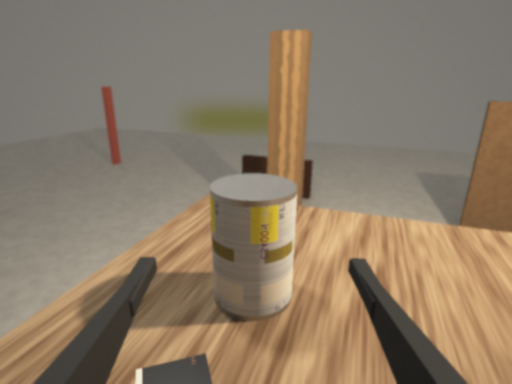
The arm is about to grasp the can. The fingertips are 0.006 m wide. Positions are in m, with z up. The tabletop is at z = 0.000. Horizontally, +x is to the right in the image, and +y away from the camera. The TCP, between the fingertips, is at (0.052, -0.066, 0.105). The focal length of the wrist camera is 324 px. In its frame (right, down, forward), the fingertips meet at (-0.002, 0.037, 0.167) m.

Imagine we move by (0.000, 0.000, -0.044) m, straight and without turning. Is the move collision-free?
Yes
